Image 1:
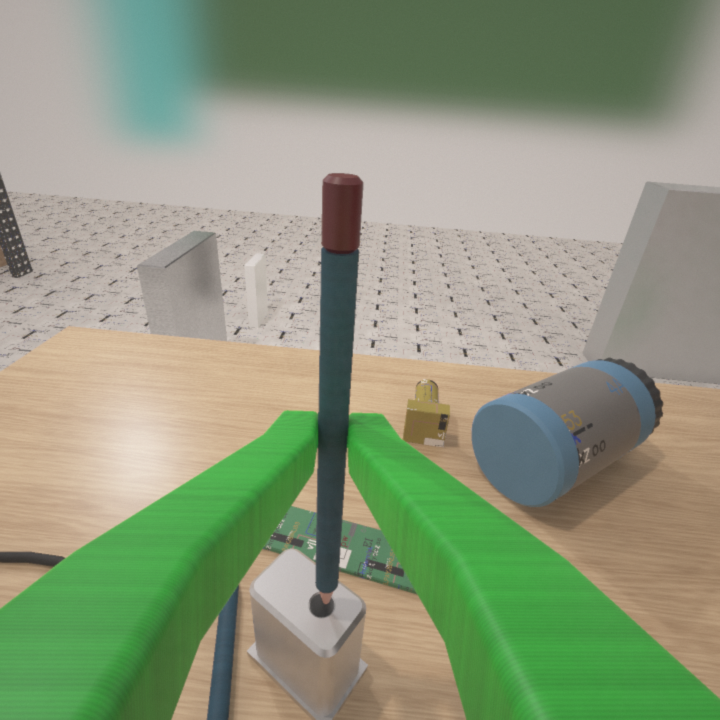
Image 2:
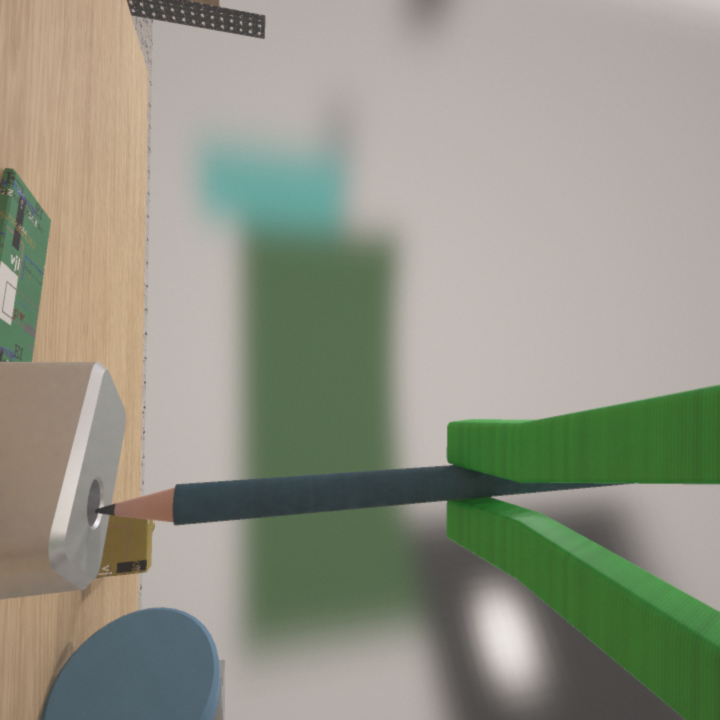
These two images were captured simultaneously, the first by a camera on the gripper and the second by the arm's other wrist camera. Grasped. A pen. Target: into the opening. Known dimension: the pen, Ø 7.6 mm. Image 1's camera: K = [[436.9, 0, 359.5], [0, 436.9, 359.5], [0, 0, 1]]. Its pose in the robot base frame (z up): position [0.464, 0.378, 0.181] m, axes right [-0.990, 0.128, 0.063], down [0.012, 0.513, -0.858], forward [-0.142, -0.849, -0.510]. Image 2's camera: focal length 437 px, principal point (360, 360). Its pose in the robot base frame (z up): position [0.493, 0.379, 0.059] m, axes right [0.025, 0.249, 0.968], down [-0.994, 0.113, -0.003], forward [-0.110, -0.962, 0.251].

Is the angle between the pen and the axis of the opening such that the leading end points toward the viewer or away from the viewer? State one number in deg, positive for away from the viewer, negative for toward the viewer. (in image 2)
0.0
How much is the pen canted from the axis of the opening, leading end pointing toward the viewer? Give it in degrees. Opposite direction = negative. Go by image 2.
0.0
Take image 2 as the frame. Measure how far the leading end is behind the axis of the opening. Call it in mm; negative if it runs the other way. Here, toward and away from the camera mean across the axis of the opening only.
0
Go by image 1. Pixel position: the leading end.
(325, 606)
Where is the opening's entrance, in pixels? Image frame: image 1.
(322, 604)
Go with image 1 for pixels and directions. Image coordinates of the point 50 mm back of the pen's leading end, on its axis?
(330, 505)
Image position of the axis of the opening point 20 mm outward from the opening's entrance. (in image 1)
(323, 568)
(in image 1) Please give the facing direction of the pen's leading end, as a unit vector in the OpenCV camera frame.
[-0.06, 0.86, 0.51]
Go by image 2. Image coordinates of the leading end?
(95, 511)
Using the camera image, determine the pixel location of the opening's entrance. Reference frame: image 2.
(96, 502)
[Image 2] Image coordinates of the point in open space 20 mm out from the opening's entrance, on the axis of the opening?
(210, 493)
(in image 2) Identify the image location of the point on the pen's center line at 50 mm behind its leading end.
(359, 489)
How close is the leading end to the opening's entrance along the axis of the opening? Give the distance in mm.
0 mm
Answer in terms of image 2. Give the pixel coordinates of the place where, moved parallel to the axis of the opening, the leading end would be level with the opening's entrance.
(94, 511)
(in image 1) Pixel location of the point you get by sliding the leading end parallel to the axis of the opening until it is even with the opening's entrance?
(325, 606)
